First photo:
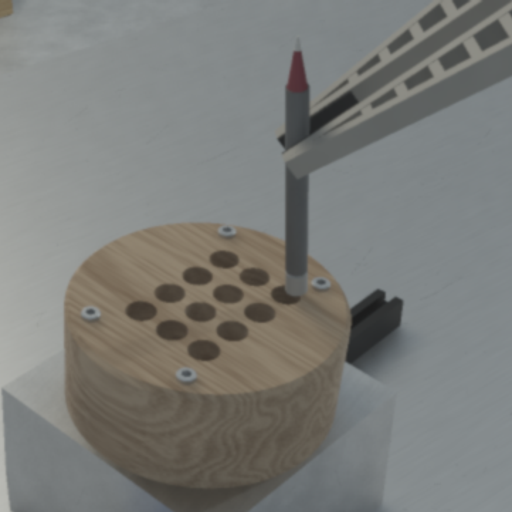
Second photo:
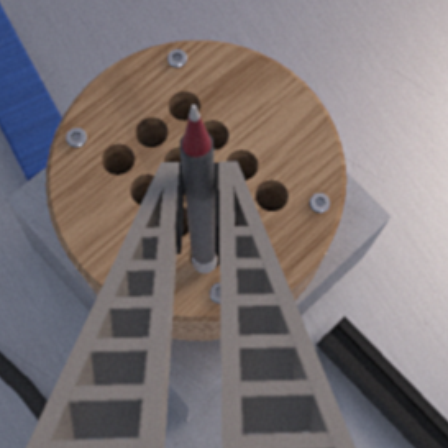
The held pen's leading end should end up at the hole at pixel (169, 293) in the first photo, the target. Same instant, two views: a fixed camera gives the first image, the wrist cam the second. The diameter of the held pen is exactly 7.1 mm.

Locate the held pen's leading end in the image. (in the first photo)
[296, 291]

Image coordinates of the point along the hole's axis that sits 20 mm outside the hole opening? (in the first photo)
[172, 241]

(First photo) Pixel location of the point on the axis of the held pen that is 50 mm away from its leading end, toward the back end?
[297, 158]

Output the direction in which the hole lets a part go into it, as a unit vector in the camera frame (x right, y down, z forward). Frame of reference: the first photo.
[-0.04, 0.76, 0.65]

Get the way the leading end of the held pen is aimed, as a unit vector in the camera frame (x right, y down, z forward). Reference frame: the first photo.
[0.07, 0.75, 0.65]

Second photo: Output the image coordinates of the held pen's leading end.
[204, 262]

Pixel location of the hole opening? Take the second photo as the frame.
[212, 135]

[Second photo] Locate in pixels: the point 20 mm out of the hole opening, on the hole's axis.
[212, 108]

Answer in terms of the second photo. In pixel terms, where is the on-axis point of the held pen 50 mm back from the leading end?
[199, 191]

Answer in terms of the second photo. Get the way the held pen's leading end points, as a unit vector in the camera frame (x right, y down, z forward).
[-0.05, 0.42, 0.90]

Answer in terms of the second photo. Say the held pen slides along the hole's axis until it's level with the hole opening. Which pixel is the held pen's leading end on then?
[205, 263]

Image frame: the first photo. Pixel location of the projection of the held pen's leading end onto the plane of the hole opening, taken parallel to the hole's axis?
[295, 295]

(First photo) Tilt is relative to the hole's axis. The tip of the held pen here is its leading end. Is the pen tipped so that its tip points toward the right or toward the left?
Its tip points toward the right.

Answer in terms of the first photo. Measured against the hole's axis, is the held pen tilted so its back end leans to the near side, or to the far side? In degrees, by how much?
near side, 1°

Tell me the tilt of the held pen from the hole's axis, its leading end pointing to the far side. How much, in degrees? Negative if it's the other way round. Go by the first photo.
1

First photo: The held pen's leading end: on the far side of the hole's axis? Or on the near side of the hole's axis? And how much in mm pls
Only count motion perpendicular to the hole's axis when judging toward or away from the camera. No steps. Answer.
far side, 5.3 mm

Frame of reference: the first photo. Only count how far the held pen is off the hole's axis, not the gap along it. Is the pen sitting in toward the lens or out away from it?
out

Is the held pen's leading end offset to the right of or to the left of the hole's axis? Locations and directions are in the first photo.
right
